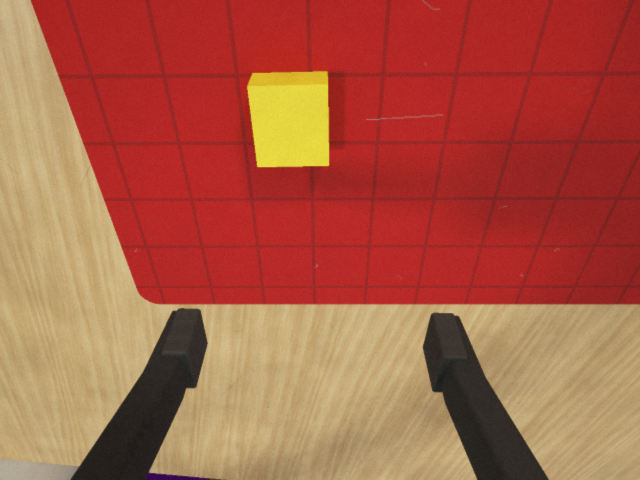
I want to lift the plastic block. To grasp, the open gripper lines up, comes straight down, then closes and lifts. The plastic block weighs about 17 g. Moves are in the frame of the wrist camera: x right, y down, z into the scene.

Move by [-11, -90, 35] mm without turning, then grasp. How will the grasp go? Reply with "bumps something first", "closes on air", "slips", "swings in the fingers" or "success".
success

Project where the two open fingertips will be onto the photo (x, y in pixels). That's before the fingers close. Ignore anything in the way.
[200, 88] and [378, 92]
